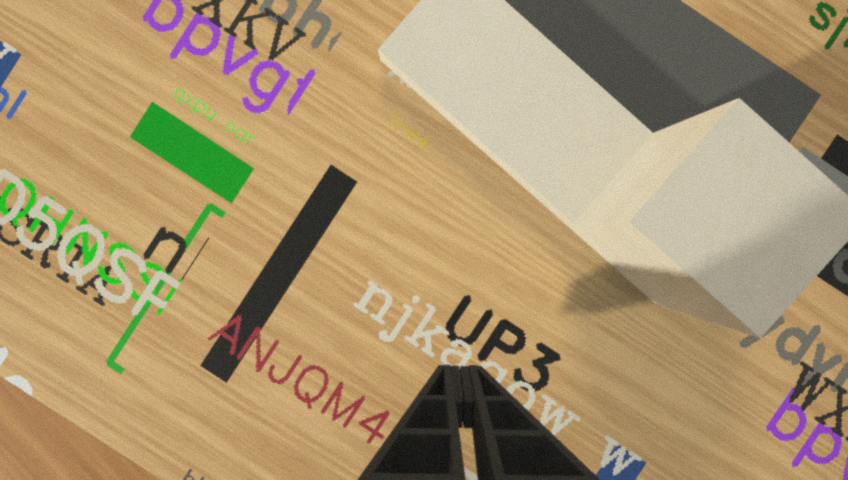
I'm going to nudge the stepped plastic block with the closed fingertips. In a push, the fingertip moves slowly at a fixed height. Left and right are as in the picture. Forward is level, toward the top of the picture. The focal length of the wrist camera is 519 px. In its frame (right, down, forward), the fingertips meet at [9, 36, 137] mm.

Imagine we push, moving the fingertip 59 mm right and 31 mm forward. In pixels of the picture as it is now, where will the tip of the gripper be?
[685, 259]

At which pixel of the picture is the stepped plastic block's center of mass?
[634, 181]

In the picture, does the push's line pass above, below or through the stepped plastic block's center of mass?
Below it

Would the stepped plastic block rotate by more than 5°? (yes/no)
yes
